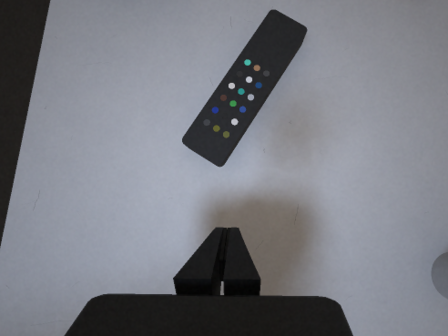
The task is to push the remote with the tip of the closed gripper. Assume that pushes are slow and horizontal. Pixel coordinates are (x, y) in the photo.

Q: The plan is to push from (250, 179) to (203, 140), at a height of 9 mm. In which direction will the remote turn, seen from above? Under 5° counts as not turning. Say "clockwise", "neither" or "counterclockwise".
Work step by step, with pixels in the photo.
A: In the photo, it goes mostly left.
The center of mass is at (247, 87).
The push's line passes below the center of mass.
Pushing left, below the center of mass, turns it clockwise.
Answer: clockwise
